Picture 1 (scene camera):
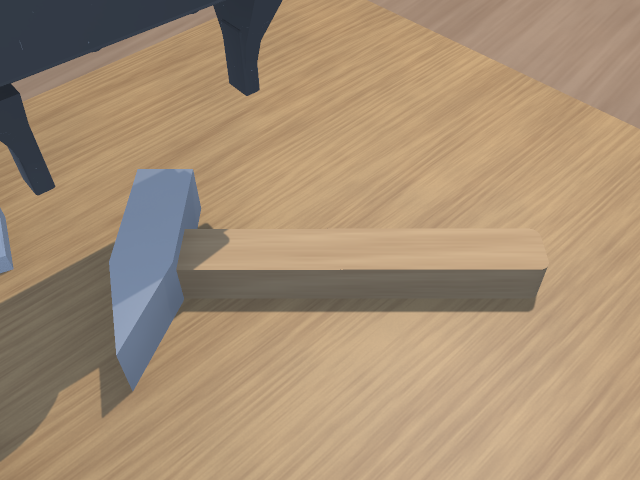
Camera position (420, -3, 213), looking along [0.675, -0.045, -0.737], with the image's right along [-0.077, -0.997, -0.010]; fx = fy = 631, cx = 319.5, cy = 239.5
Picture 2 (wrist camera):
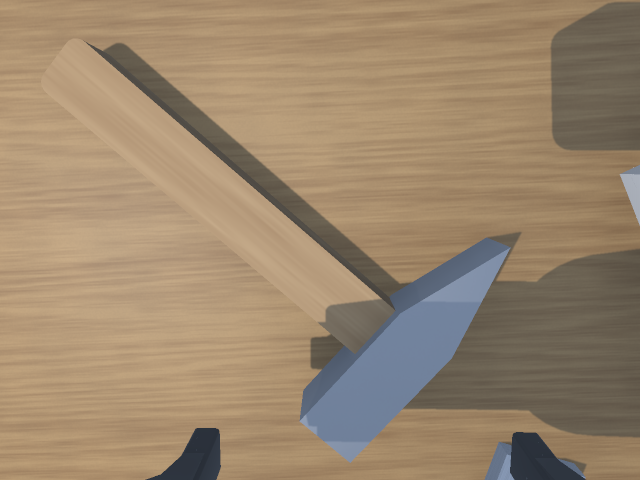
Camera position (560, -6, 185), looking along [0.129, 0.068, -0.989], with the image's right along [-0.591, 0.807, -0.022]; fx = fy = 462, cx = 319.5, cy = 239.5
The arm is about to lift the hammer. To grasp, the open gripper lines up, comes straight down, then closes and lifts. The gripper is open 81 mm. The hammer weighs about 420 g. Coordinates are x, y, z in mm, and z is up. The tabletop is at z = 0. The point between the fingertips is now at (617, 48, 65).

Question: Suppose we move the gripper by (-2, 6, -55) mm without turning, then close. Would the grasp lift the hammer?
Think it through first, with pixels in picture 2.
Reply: Open fingertips: (269, 371) and (472, 373)
Their height above the table: 10 mm
Way in: clear.
The fingers overlap it by 15 mm from their tips.
Width at the pads: 46 mm
Once gripped, the pads press on it about 15° from head-on.
Weight: about 420 g
Center of mass: (376, 340), 14 mm horizontally from the middle of where it's gripped
The pads can hold that.
Answer: Yes.

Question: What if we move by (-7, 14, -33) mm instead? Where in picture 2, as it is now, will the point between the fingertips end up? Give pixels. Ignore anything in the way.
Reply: (402, 402)

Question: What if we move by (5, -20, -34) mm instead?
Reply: (301, 372)

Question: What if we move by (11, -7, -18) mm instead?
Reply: (321, 432)
